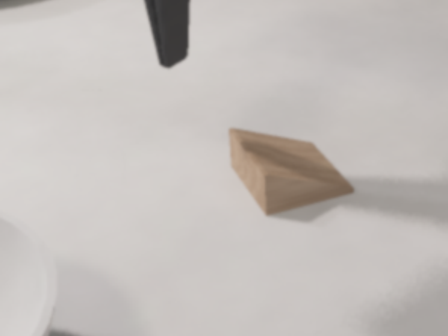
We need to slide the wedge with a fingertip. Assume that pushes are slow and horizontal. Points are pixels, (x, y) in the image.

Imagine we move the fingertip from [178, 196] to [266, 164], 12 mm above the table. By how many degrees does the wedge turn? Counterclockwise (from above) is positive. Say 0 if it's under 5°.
0
